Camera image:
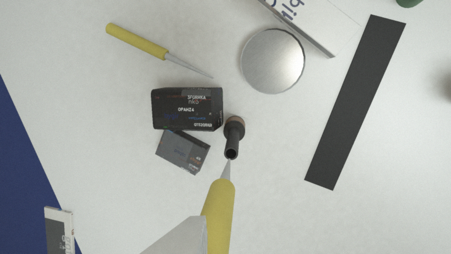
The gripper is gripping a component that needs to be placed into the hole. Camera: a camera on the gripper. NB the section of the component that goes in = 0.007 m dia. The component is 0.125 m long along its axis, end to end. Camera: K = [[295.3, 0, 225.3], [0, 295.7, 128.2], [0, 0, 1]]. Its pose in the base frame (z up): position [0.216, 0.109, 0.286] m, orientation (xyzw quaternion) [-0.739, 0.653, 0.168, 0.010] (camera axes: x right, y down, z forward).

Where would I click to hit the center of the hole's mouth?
[231, 153]

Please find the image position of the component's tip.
[229, 159]

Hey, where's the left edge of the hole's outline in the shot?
[225, 152]

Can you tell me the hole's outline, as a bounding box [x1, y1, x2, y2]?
[225, 148, 236, 158]

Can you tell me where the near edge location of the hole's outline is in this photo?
[231, 148]

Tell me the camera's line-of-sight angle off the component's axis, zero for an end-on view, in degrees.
15

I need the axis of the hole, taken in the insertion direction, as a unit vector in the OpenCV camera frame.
[0.07, -0.26, 0.96]

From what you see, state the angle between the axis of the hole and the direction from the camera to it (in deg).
20

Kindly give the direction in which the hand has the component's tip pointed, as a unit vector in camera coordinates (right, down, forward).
[0.07, -0.16, 0.99]

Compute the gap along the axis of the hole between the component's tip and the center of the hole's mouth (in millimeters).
26.6

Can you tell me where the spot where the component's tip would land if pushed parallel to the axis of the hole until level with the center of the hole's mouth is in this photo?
[231, 146]

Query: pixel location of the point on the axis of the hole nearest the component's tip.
[229, 167]

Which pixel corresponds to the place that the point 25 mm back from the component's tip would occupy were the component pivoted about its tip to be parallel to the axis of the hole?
[227, 175]

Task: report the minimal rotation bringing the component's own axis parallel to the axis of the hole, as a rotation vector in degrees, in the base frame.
[1, -6, -1]

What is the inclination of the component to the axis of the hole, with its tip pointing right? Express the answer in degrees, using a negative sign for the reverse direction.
+1

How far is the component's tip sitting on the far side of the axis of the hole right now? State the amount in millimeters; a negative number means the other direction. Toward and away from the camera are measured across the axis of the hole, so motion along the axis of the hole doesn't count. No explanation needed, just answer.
-5.5

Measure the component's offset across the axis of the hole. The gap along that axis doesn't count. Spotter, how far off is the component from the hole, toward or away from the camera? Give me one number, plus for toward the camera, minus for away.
+5.5 mm

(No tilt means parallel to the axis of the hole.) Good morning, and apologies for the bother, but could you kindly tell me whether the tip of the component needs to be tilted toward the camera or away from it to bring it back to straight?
Toward

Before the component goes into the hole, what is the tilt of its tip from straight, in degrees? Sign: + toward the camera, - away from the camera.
-6°

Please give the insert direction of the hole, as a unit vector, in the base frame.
[0.03, 0.20, -0.98]

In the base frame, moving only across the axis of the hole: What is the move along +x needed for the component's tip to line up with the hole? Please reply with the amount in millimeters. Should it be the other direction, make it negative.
-5.5

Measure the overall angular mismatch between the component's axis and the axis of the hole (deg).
6
